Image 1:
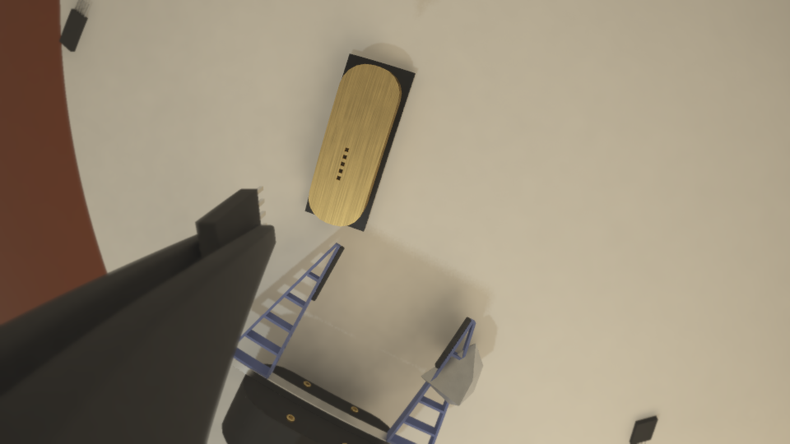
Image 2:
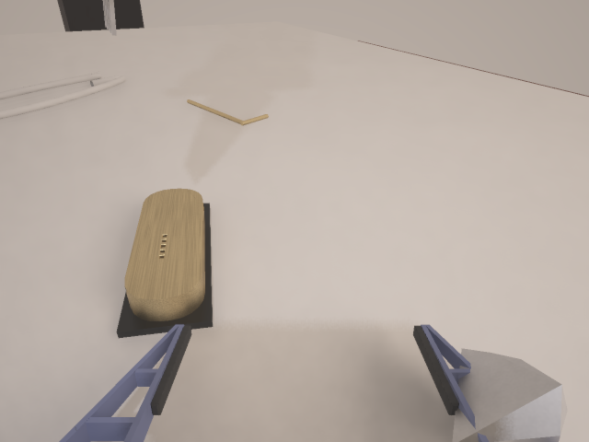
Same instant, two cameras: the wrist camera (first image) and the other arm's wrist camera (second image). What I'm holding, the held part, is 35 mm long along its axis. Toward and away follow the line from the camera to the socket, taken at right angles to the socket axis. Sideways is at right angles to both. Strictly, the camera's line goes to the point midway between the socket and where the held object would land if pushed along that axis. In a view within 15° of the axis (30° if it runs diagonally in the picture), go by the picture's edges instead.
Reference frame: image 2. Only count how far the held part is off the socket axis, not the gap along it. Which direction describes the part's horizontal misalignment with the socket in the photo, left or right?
Left
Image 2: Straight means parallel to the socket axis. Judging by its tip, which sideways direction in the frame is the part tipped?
Left
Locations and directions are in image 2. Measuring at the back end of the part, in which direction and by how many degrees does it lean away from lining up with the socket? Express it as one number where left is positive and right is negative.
-6.7°
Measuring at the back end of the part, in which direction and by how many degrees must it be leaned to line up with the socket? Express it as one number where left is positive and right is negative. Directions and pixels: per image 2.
+6.7°
